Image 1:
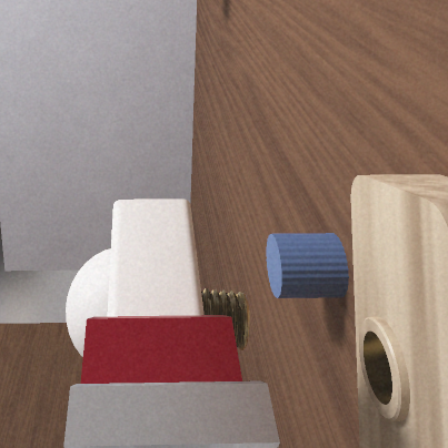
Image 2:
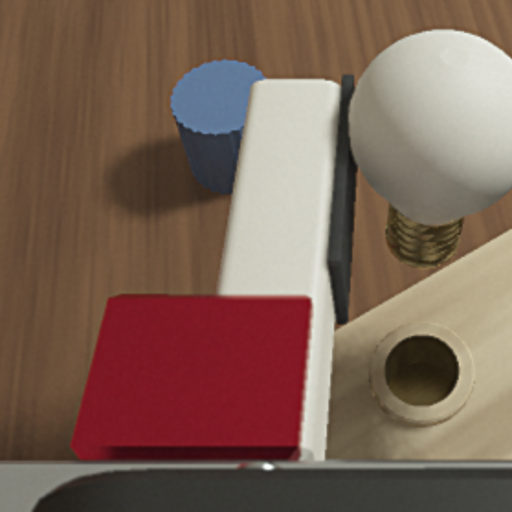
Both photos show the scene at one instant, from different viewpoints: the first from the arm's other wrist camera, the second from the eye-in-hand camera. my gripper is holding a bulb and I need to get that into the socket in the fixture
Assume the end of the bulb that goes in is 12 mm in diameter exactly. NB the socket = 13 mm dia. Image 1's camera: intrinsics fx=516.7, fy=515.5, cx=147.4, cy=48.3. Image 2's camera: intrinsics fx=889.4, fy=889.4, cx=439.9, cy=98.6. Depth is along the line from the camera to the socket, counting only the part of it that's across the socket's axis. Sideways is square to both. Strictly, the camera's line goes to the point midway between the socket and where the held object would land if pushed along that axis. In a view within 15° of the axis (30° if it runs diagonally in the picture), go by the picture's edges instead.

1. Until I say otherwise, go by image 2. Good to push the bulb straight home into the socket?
No. Swing the bulb's back end 6° left and 4° to the near side, pivoting on its leading end. Shift the bulb 11 mm to the near side. Then guide it straight in.
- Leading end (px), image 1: [244, 321]
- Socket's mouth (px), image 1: [376, 366]
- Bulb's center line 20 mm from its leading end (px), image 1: [155, 311]
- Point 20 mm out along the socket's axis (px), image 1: [280, 368]
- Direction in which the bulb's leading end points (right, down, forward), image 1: [0.99, 0.12, 0.01]
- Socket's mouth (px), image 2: [421, 369]
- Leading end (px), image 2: [421, 238]
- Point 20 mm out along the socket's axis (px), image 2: [422, 316]
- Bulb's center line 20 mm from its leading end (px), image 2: [436, 157]
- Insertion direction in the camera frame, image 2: [-0.02, 0.64, 0.76]
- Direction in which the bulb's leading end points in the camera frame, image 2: [-0.12, 0.69, 0.71]
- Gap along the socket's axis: 26 mm
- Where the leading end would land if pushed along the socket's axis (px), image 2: [420, 313]
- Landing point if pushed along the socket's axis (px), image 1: [357, 319]

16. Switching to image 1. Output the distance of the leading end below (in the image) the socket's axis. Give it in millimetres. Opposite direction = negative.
-9
